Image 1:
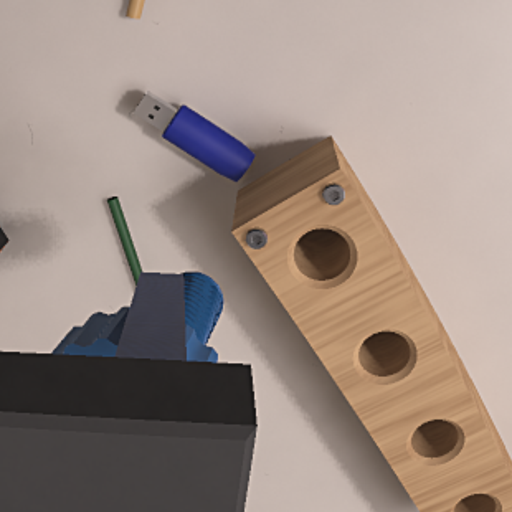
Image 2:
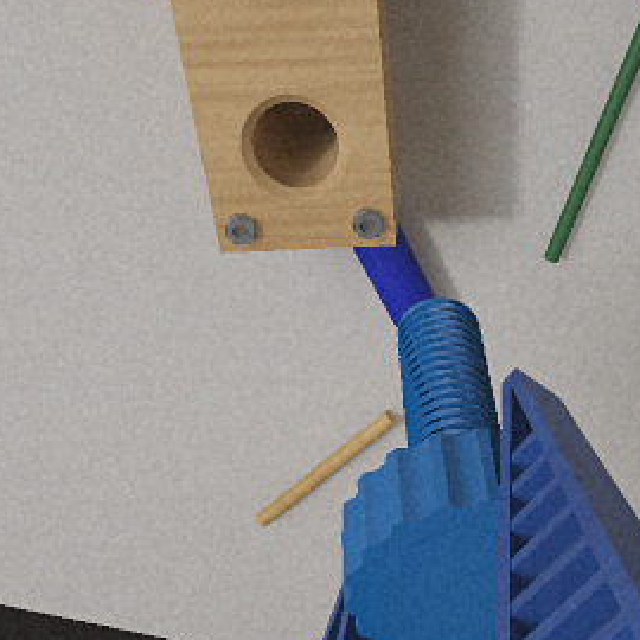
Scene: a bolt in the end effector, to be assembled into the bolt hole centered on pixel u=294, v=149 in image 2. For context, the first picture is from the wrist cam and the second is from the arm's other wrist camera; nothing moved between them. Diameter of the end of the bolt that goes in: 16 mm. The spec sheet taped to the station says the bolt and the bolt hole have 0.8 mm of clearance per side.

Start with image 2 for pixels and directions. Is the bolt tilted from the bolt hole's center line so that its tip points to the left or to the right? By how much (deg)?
Left, 5°

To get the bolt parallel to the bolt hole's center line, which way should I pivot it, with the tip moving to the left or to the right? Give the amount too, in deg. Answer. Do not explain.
Right, 5°
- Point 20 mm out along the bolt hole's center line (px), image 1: (325, 287)
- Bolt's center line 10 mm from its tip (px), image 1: (185, 314)
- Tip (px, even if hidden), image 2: (438, 330)
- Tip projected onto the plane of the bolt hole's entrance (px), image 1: (207, 243)
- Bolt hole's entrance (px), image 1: (322, 257)

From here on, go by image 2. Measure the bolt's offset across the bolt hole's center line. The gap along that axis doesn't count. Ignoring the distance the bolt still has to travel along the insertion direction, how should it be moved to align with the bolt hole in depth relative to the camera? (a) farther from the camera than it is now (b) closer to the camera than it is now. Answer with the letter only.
b
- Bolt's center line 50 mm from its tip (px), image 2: (467, 527)
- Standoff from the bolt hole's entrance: 36.0 mm
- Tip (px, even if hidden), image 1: (194, 298)
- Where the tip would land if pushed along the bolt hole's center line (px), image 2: (434, 246)
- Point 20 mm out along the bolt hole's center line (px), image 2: (284, 188)

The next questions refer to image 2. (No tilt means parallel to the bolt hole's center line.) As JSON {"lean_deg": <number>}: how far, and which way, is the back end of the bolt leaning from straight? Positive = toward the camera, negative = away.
{"lean_deg": -6}

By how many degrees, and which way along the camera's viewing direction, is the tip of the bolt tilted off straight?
6° toward the camera

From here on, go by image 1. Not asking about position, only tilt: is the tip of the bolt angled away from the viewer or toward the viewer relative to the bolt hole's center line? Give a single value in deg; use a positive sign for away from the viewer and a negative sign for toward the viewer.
4

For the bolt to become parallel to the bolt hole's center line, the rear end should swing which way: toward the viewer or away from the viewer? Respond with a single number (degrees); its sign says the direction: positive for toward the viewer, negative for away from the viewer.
-4
